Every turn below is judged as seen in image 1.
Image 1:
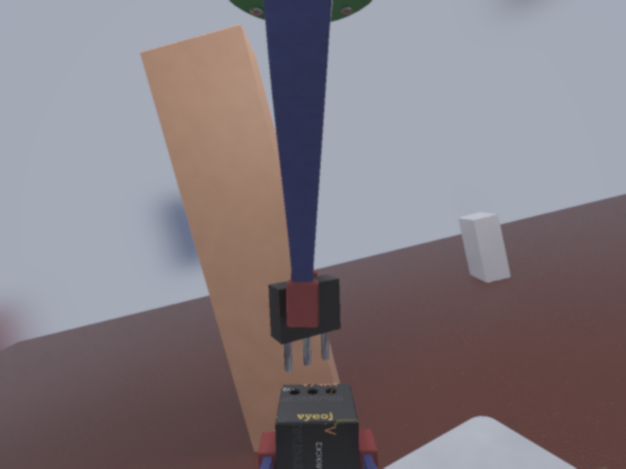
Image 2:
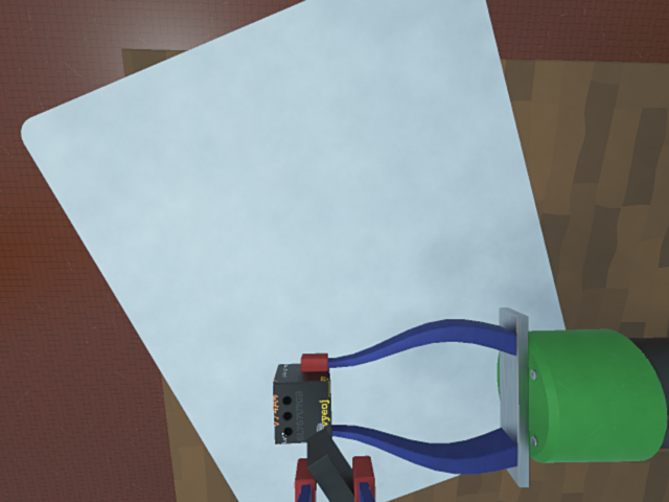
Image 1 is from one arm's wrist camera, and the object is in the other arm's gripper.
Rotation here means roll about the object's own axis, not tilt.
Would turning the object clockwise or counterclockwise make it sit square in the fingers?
clockwise
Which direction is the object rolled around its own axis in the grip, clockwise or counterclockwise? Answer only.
counterclockwise
